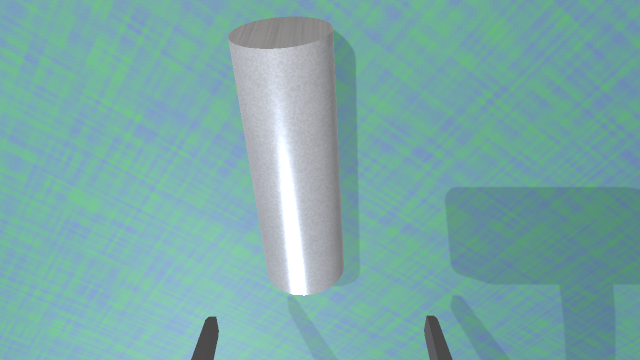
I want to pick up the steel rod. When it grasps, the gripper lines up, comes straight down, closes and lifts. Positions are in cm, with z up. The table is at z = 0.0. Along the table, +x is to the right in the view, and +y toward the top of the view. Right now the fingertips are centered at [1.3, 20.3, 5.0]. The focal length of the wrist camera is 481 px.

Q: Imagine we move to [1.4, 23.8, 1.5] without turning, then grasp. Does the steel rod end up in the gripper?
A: Yes.
